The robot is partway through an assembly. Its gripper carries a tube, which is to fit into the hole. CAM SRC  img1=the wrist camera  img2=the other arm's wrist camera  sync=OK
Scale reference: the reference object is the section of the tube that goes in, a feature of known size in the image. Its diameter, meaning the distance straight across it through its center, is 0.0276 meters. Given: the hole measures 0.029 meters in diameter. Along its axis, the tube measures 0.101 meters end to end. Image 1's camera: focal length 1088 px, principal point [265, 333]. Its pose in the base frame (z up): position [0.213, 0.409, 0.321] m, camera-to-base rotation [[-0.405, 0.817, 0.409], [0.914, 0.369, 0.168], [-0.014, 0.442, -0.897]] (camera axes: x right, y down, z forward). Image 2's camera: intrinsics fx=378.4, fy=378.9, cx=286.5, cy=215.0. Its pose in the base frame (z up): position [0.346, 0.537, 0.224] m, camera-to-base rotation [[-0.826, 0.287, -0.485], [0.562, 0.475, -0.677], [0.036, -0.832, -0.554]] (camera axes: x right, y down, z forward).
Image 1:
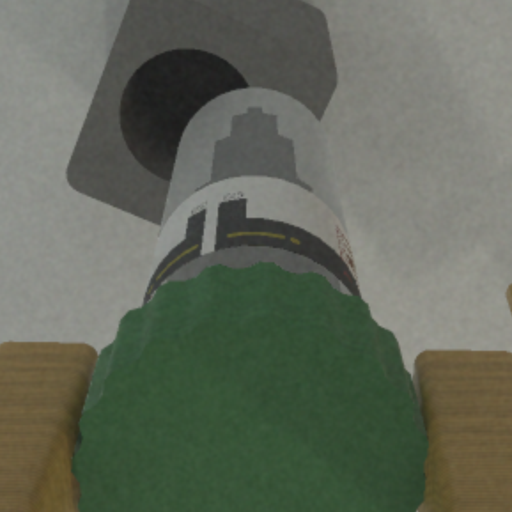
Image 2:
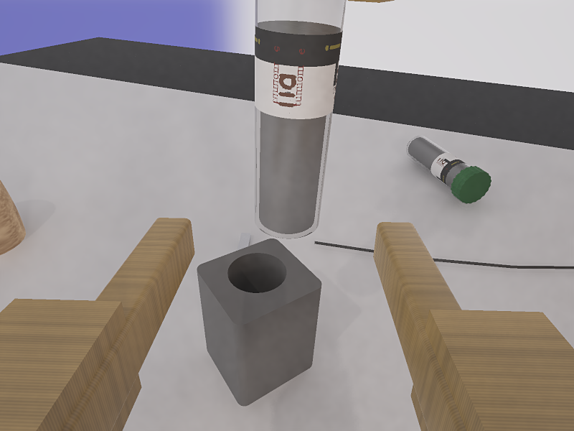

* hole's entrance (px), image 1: [188, 118]
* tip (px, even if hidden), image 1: [254, 163]
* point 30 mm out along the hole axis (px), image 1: [176, 161]
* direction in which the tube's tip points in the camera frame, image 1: [-0.01, -0.44, 0.90]
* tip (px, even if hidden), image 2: [286, 220]
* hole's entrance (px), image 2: [257, 271]
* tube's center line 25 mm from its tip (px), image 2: [289, 168]
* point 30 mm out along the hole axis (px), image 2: [256, 221]
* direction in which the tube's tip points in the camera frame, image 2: [-0.05, 0.83, 0.56]
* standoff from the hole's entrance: 35.3 mm
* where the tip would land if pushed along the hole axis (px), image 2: [283, 281]
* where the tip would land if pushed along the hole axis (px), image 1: [258, 112]

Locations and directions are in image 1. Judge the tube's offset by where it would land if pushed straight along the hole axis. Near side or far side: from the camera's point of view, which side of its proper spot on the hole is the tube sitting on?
Near side

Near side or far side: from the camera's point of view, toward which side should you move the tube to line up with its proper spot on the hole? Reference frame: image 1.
Far side

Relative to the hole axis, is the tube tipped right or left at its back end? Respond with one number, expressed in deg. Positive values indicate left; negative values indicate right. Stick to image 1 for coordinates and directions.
-1

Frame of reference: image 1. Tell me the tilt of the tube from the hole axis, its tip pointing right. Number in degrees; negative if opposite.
-1

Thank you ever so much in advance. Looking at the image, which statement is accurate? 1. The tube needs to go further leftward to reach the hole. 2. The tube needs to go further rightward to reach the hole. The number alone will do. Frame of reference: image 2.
1

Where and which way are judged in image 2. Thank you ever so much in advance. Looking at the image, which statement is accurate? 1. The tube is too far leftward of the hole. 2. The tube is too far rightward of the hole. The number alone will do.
2
